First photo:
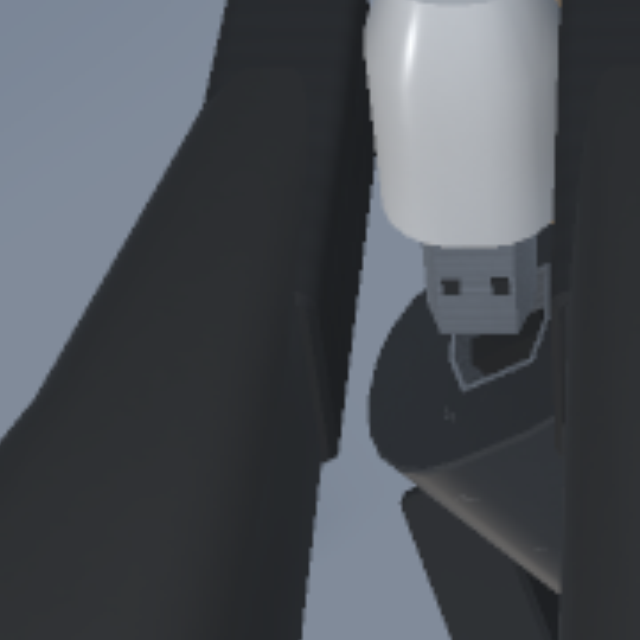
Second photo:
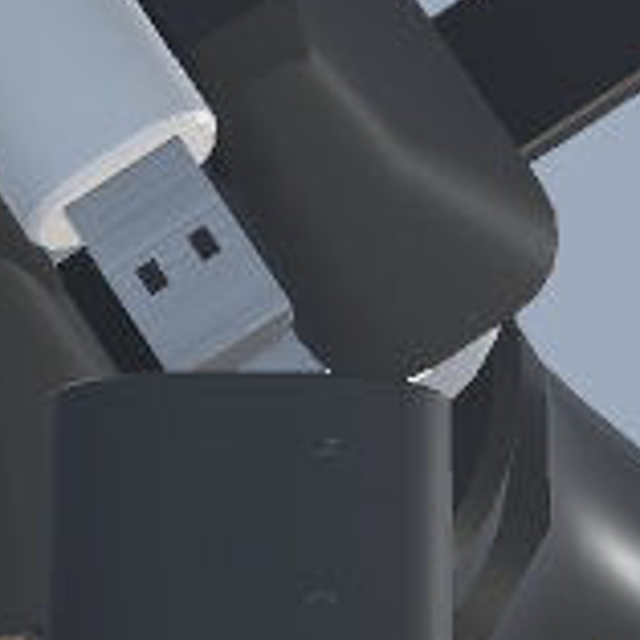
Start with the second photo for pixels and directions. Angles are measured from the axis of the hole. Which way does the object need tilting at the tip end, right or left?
Left
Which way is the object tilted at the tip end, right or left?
Right
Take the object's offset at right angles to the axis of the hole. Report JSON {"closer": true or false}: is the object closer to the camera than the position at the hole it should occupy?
{"closer": true}
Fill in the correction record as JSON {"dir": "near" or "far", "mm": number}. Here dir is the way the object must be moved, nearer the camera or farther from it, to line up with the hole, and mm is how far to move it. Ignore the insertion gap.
{"dir": "far", "mm": 1.7}
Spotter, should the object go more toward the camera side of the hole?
No
